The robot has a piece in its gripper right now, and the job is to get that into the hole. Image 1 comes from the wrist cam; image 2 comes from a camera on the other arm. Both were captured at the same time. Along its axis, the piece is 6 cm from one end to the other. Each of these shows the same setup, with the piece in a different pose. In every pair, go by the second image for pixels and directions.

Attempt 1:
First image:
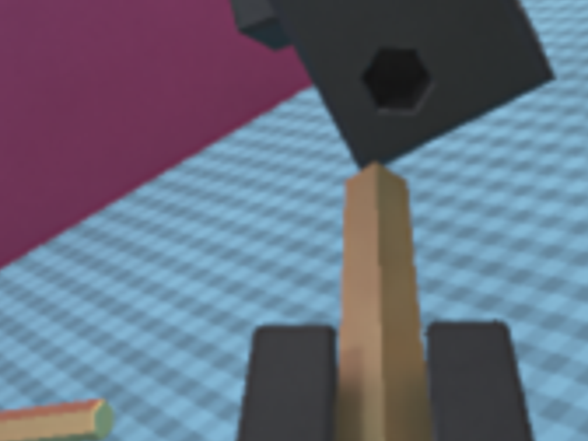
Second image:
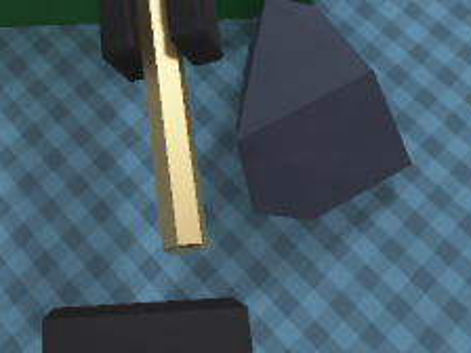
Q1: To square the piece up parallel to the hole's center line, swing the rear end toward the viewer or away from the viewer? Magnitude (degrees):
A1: Away, 1 degree
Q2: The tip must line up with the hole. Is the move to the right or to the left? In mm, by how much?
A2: Left, 6 mm
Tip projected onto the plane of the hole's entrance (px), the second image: (193, 321)

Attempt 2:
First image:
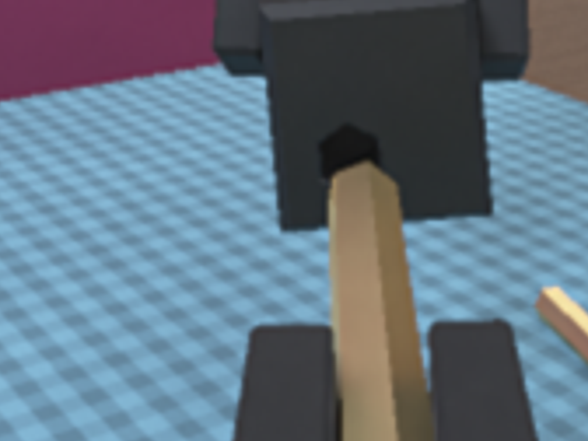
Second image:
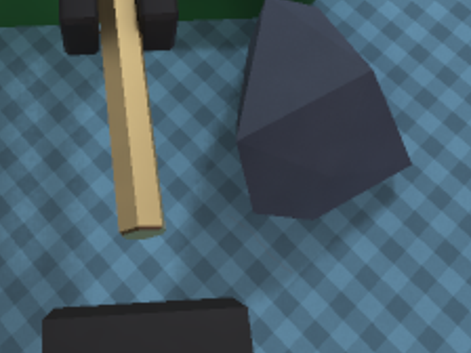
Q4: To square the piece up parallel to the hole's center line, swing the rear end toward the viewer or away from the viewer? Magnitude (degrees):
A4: 0 degrees
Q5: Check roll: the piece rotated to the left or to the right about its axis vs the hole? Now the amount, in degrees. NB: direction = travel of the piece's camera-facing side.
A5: Left, 14 degrees
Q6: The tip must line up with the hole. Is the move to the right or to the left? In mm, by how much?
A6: Right, 2 mm
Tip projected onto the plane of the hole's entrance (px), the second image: (149, 317)
